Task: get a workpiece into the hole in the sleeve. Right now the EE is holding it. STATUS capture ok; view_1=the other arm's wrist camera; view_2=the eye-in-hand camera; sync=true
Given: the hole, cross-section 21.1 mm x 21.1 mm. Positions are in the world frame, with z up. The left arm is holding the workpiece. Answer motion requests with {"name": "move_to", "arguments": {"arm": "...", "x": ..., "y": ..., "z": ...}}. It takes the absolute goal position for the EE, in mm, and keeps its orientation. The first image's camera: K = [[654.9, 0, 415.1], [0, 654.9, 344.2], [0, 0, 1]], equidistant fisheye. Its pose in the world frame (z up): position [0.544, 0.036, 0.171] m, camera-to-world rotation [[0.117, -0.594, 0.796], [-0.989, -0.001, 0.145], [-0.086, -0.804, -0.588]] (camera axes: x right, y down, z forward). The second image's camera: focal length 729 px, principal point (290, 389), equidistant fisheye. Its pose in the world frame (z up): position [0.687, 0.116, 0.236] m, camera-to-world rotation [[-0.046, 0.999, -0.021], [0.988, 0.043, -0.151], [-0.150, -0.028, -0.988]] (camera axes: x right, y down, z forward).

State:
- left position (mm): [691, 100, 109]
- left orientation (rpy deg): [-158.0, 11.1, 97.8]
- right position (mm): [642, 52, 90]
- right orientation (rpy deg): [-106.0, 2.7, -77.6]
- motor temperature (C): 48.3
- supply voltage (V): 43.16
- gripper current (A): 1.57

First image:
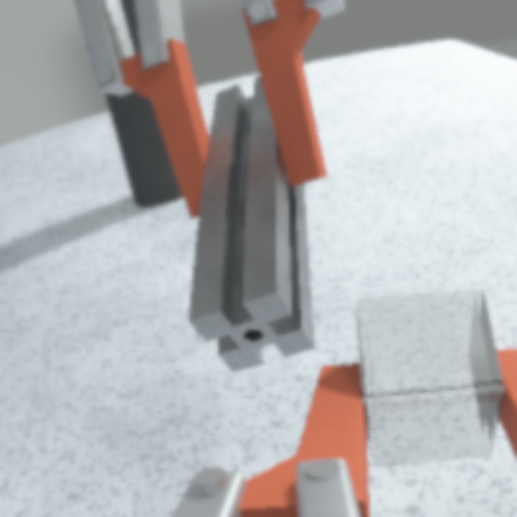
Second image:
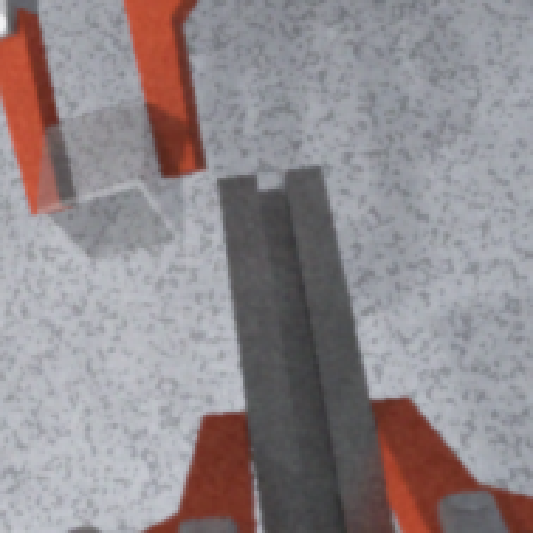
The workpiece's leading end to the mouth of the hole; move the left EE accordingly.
{"name": "move_to", "arguments": {"arm": "left", "x": 695, "y": 66, "z": 107}}
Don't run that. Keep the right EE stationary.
{"name": "move_to", "arguments": {"arm": "right", "x": 642, "y": 52, "z": 90}}
